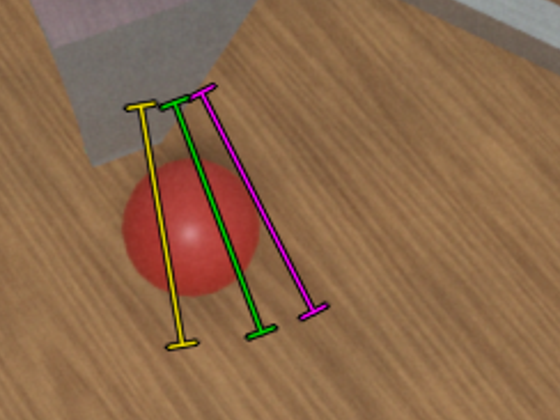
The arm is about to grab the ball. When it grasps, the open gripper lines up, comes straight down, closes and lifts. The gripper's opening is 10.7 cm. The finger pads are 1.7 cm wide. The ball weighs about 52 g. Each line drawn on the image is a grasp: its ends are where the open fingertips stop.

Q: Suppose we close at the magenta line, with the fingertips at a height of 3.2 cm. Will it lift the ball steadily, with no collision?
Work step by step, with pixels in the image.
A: Open fingertips: (201, 92) and (313, 311)
Way in: clear.
The fingers overlap it by 1.5 cm from their tips.
They meet a corner or a slope.
That's too steep for friction to hold.
Answer: No.
